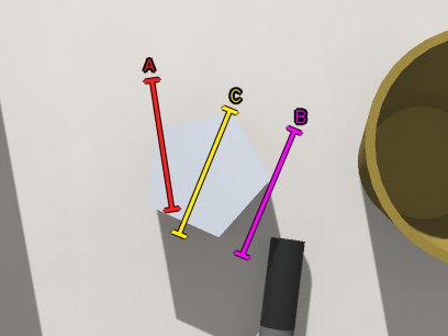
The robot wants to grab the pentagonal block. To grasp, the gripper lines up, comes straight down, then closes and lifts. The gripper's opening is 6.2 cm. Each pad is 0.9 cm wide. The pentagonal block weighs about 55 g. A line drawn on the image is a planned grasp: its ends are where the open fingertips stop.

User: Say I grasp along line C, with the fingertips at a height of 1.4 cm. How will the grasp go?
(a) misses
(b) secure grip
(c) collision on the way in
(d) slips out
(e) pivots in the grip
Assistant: b
